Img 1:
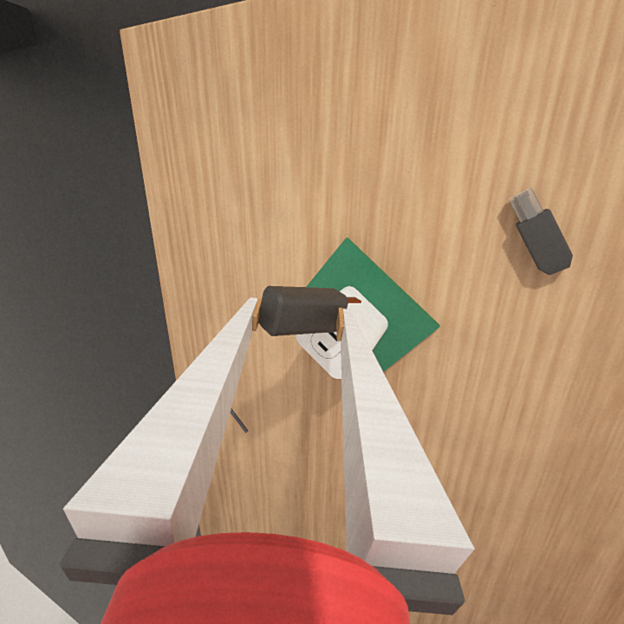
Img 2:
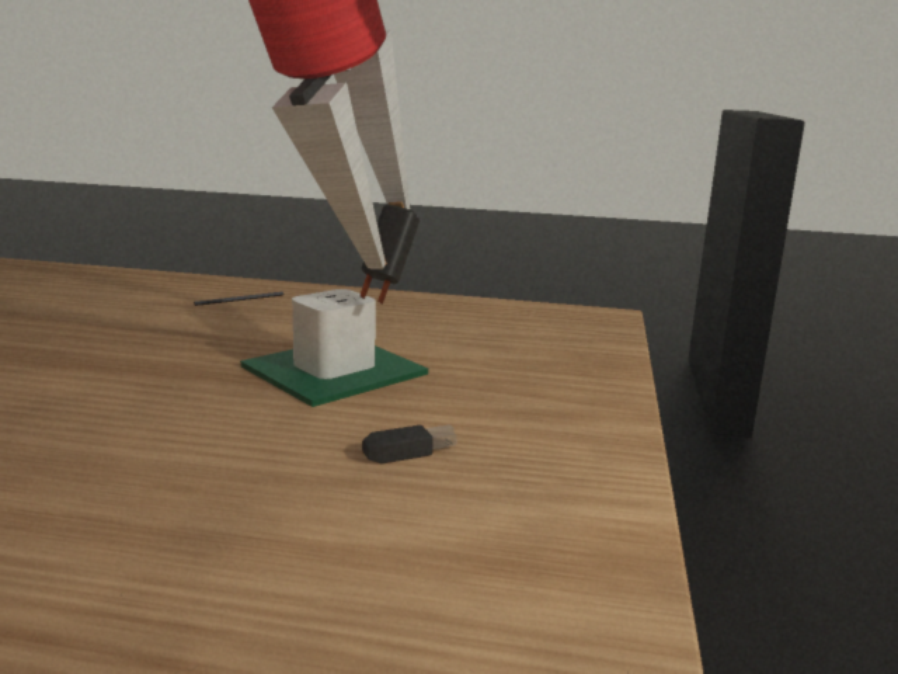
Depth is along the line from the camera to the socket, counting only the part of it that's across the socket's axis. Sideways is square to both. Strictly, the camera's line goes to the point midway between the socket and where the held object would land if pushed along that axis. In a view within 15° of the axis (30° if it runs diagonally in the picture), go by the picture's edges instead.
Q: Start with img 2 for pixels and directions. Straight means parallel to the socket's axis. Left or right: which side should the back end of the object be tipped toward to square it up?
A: Left
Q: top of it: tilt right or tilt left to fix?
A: left
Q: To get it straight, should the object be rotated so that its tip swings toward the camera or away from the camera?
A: Away from the camera
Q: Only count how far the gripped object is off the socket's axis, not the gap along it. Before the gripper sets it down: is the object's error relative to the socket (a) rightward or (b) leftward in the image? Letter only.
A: a
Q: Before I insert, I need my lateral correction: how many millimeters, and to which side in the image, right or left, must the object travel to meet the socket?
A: 22.1 mm, left
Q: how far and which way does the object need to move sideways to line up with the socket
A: 22.1 mm left
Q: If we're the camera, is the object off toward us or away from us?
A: toward us
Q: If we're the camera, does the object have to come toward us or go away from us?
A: away from us
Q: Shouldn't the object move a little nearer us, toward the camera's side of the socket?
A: No
